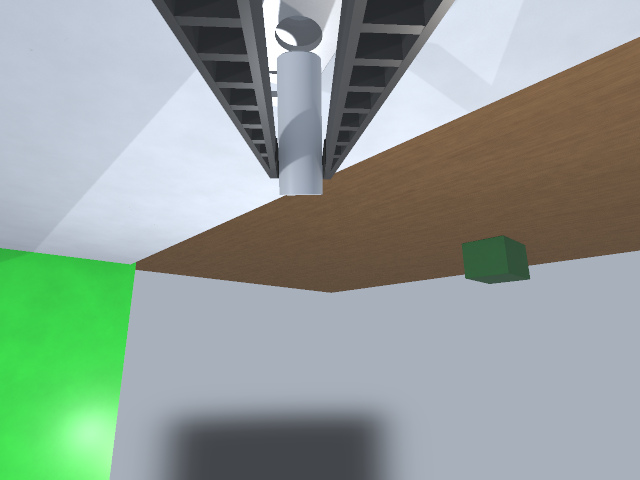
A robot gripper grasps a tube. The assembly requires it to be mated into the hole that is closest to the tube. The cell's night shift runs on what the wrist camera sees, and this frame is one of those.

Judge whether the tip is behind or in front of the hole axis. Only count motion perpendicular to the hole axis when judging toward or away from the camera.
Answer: behind
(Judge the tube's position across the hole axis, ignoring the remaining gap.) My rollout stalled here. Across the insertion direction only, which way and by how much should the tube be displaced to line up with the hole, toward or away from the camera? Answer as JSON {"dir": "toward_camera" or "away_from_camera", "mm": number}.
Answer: {"dir": "toward_camera", "mm": 4}
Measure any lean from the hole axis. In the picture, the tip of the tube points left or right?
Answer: left
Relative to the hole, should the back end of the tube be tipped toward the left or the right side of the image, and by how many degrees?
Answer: Toward the left side, 2 degrees
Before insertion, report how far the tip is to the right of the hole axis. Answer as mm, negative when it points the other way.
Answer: 0
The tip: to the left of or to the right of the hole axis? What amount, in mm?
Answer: 0 mm
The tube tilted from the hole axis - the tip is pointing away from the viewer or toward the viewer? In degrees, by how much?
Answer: toward, 21 degrees
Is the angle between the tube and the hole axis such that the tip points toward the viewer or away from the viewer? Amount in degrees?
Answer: toward, 21 degrees
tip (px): [298, 58]
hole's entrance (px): [298, 35]
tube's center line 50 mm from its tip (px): [300, 155]
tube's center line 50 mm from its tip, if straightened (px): [297, 144]
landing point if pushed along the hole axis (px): [299, 41]
